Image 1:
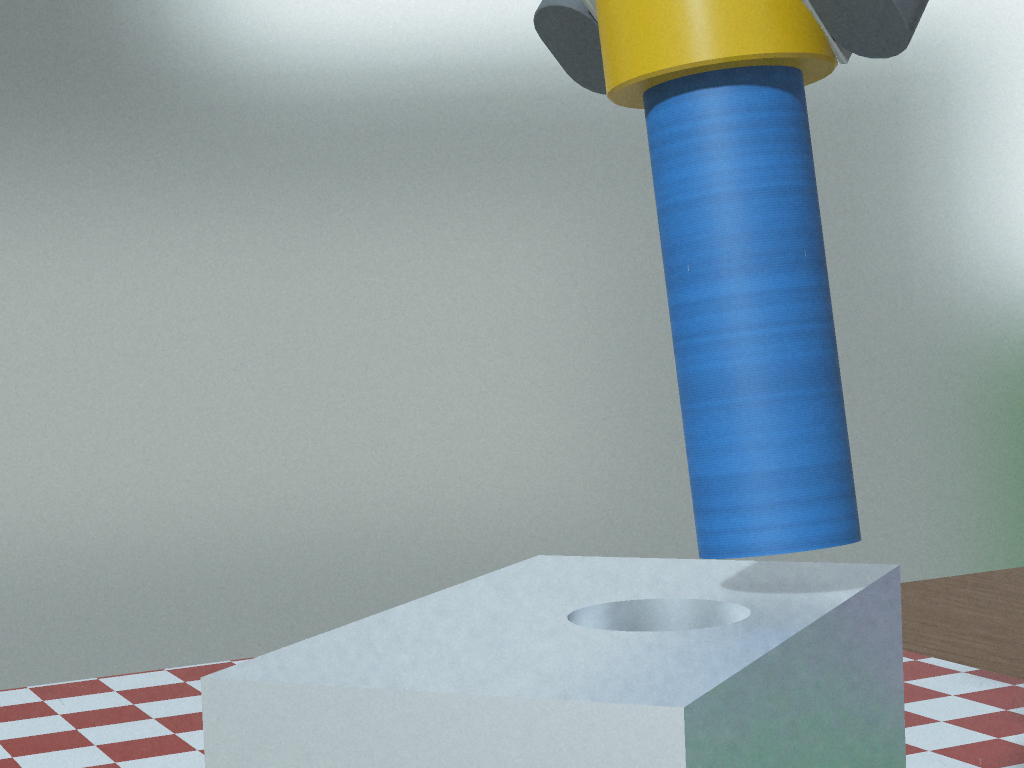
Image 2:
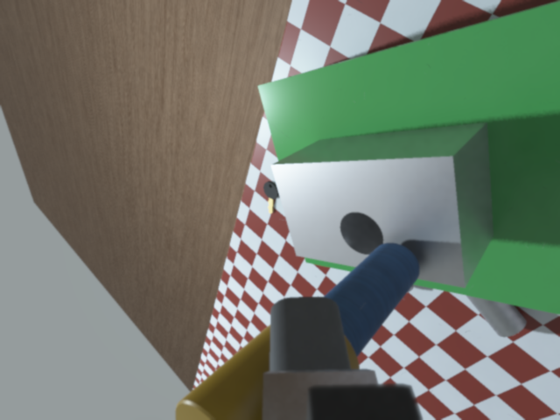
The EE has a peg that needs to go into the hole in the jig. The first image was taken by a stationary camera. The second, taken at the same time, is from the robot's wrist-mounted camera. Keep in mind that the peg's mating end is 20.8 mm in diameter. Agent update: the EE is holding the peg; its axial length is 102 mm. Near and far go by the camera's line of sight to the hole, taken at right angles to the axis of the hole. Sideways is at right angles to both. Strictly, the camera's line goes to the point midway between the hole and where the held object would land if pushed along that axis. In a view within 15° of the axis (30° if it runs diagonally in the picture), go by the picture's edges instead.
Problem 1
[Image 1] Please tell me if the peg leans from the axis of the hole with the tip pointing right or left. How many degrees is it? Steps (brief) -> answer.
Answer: Tip at x=779, y=548
50 mm back along its center line: x=732, y=164
If it were straight, that would be at x=766, y=158
The difference has a component of 34.1 px left
At about 7.84 px/mm, that's 34.1 / 7.84 = 4.3 mm
Its tail end leans asin(4.3 / 50) = 5° that way, so its tip points right
So: Right, 5°
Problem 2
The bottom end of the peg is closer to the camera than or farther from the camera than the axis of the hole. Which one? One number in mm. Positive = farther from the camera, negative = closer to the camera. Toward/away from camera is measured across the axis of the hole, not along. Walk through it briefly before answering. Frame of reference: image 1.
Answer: Image 1: tip at x=779, y=548, hole at x=658, y=614
Image 2: tip at x=395, y=265, hole at x=360, y=233
Let g be the gap along the axis, d the offset away from image 1's camera, and s the offset to the right in image 1
s ≈ 15.4 mm
In image 1 it looks 8.0 mm out along the axis: 0.98 g + 0.18 d - 0.01 s = 8.0
In image 2 it looks -1.0 mm out along the axis: 0.68 g - 0.68 d + 0.29 s = -1.0
Solving: g = 5.8 mm, d = 13.8 mm
So: +13.8
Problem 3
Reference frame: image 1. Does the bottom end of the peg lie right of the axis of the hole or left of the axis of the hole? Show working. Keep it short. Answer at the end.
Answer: Tip at x=779, y=548, hole at x=658, y=614
Gap along the axis ≈ 5.7 mm
Pushed straight in, it lands at x=781, y=592
Its miss has a component of 123.3 px right
Scale that way ≈ 8.01 px/mm
Offset = 123.3 / 8.01 = 15.4 mm
So: Right
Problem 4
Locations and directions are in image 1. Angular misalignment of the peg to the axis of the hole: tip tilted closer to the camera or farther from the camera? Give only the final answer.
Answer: Closer
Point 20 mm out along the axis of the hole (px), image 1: x=652, y=451
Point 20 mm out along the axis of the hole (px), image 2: x=337, y=255
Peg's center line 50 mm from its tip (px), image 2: x=334, y=330
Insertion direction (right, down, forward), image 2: [0.64, -0.42, 0.64]
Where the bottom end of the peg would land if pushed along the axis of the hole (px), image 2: x=400, y=258
